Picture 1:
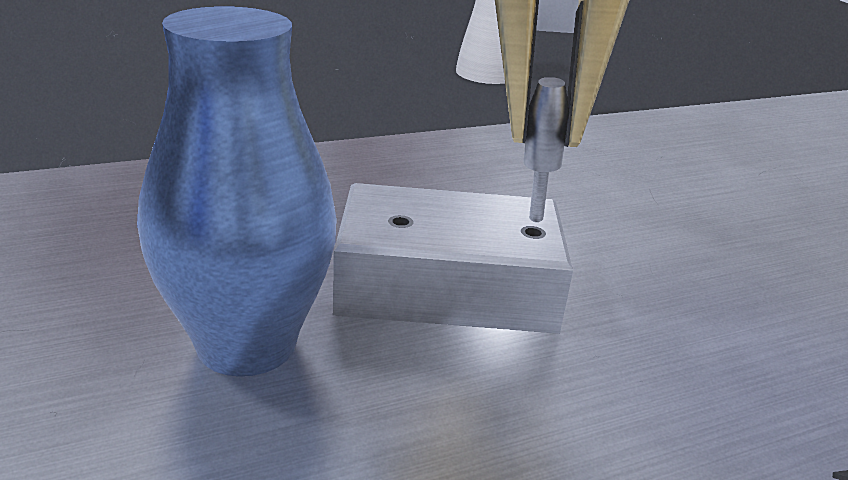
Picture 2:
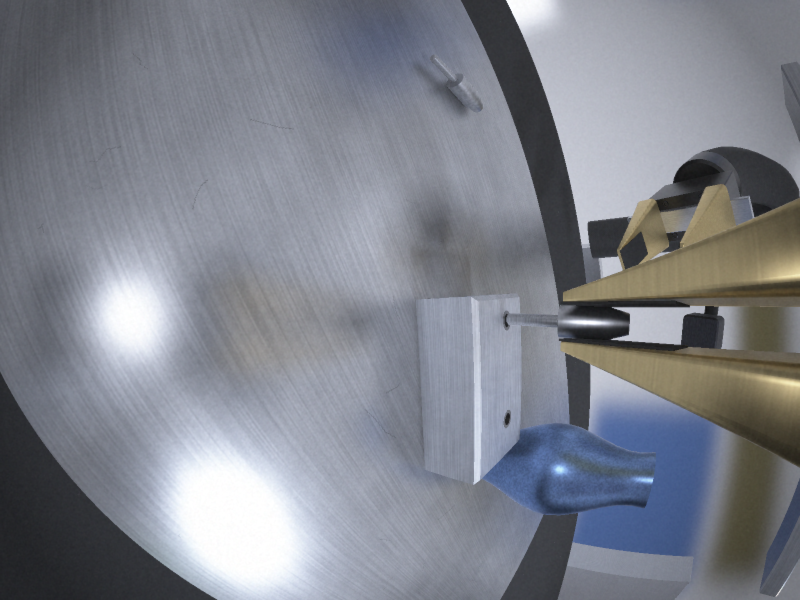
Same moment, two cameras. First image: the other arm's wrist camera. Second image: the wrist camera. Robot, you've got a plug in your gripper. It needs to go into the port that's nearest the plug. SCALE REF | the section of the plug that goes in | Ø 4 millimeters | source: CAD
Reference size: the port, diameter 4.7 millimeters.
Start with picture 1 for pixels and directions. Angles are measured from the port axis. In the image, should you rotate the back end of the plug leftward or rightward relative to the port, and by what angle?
Rightward, 2.7°
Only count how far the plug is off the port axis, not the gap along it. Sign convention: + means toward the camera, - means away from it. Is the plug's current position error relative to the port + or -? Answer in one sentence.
The error is -.
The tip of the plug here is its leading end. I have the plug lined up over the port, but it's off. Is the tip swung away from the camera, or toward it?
Away from the camera.
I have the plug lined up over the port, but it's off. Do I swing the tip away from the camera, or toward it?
Toward the camera.
